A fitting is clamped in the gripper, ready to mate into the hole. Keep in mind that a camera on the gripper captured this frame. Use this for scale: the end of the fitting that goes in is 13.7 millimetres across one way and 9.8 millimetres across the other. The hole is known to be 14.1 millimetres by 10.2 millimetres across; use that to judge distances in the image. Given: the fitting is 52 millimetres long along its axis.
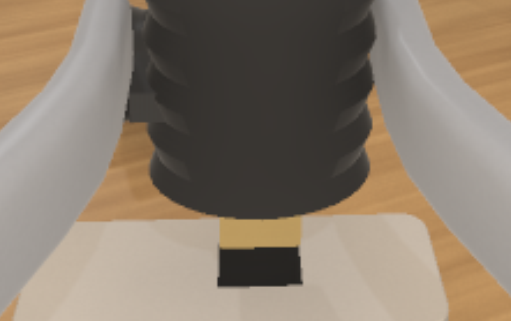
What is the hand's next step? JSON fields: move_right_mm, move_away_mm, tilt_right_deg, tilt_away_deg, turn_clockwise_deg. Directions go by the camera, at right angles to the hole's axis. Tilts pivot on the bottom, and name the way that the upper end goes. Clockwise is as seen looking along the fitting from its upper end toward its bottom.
{"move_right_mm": 0.0, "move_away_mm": 0.0, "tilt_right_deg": 0, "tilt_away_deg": 0, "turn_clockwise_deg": 0}
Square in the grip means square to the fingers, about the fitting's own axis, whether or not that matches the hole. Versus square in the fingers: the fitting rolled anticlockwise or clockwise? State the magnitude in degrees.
0 deg
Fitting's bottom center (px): (259, 228)
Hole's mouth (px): (259, 264)
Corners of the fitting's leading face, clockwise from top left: (222, 211), (295, 209), (298, 246), (221, 248)
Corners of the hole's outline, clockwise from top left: (219, 244), (297, 242), (301, 284), (219, 286)
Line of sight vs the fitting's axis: 49 deg
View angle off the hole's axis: 47 deg
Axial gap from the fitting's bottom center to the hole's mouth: 7.9 mm
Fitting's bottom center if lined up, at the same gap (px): (259, 228)
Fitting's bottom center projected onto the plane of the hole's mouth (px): (259, 264)
